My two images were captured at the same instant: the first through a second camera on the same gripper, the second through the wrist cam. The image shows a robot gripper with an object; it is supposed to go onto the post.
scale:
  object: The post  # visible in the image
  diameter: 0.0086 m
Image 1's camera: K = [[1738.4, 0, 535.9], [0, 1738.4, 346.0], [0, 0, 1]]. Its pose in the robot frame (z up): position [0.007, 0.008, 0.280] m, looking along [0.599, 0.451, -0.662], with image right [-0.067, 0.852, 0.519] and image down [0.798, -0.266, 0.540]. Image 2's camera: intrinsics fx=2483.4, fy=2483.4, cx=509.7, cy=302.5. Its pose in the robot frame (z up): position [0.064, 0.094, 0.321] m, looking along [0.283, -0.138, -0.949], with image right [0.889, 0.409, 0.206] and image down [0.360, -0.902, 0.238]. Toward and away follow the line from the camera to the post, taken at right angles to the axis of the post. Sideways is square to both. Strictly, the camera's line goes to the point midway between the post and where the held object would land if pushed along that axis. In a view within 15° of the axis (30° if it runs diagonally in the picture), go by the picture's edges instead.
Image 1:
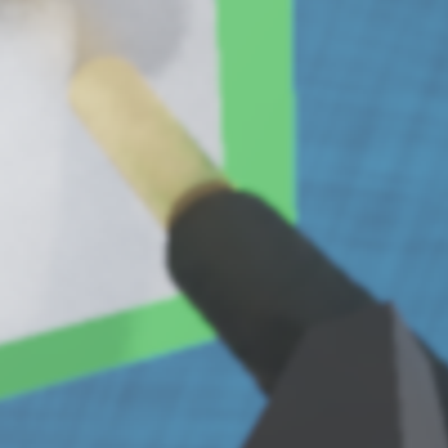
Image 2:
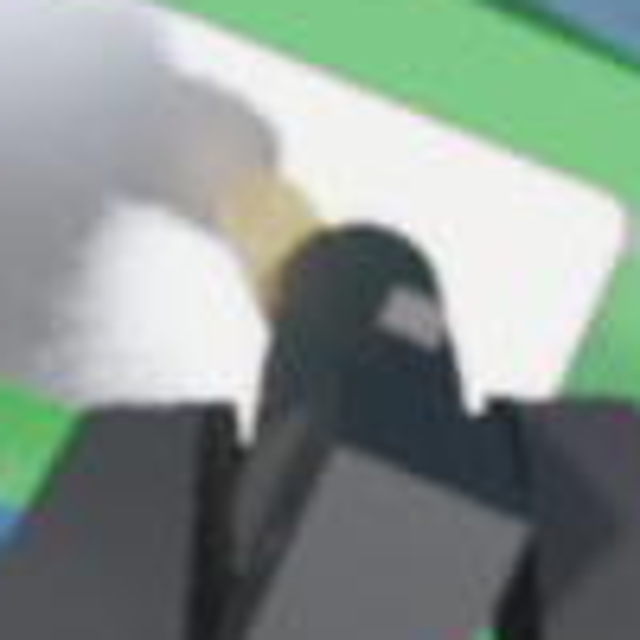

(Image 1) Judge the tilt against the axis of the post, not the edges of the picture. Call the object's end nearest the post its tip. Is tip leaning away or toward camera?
away
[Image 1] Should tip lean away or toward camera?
toward
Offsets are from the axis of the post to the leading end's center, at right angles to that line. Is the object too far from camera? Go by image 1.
Yes
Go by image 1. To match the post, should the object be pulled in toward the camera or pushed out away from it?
Pulled in
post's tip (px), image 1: (206, 217)
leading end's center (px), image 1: (224, 246)
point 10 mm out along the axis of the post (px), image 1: (246, 268)
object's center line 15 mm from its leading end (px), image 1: (282, 306)
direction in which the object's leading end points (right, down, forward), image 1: [-0.50, -0.42, 0.75]
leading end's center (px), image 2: (360, 302)
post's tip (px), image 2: (310, 300)
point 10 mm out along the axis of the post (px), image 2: (329, 333)
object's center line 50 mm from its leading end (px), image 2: (362, 487)
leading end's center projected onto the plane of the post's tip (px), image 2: (357, 299)
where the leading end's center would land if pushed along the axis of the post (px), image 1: (220, 241)
